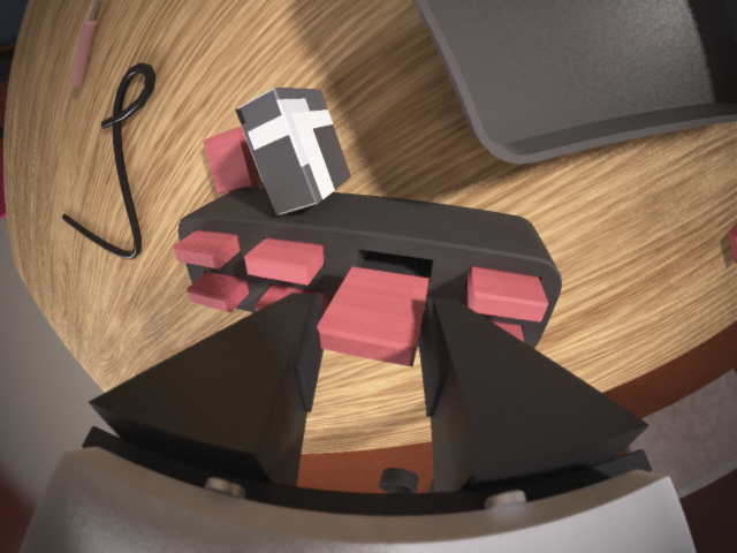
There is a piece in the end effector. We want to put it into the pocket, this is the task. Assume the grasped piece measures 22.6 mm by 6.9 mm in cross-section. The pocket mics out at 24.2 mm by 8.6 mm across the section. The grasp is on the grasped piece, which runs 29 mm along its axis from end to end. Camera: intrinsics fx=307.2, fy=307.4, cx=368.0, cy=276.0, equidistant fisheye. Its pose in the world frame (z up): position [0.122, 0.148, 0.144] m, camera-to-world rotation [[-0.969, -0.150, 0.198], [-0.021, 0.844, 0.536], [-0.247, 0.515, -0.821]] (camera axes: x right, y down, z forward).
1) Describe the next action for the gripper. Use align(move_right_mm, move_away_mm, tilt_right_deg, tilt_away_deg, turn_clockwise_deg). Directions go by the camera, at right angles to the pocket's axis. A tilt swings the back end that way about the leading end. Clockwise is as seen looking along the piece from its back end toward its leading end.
align(-0.3, 0.1, 0, 0, 0)

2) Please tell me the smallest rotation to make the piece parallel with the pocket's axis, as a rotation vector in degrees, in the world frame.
[0, 0, 0]

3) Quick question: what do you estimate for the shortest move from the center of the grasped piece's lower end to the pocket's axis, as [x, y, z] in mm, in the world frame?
[0.3, 0.0, 0.0]

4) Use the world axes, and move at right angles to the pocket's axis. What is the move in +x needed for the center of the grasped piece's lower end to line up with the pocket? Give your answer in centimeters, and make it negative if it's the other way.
0.03

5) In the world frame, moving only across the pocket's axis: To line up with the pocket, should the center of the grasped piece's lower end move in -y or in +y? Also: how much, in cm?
0.00 cm

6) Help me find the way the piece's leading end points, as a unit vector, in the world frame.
[0.00, 0.00, -1.00]
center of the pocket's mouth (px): (394, 266)
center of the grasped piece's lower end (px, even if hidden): (389, 280)
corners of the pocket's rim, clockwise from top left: (357, 249), (433, 259), (429, 283), (357, 271)
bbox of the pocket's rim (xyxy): [357, 249, 433, 283]
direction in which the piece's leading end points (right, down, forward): [0.25, -0.51, 0.82]

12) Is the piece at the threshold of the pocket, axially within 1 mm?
no
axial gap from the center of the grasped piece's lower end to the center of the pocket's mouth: 0.89 cm
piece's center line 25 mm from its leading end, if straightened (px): (368, 337)
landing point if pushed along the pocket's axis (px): (395, 266)
